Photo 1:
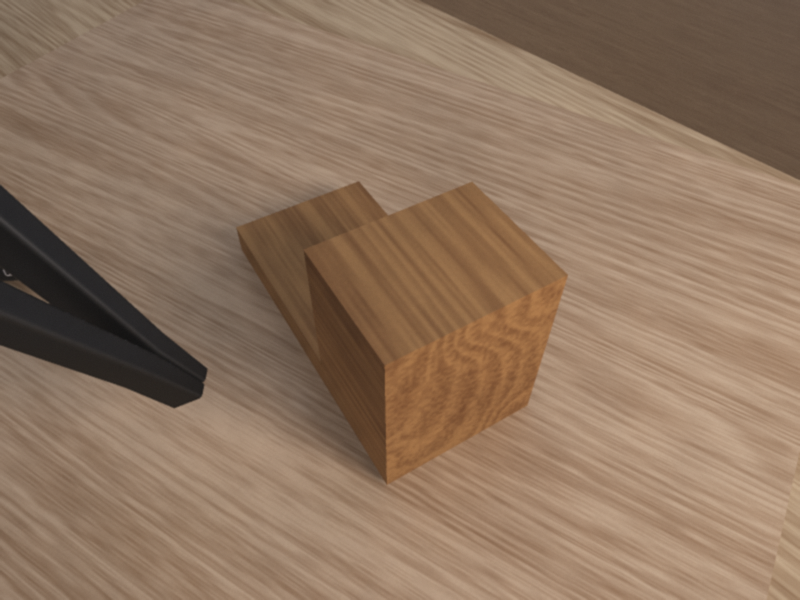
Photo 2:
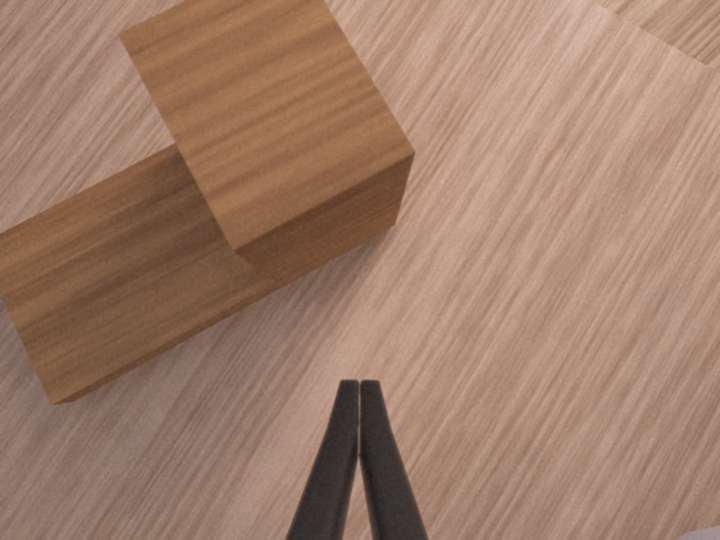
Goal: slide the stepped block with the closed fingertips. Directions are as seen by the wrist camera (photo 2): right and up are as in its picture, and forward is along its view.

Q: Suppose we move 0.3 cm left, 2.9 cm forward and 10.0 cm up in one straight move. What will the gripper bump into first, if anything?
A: The stepped block

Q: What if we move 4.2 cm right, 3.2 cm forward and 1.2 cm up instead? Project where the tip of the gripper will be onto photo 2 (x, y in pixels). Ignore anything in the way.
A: (502, 330)

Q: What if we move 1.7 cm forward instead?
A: (361, 382)
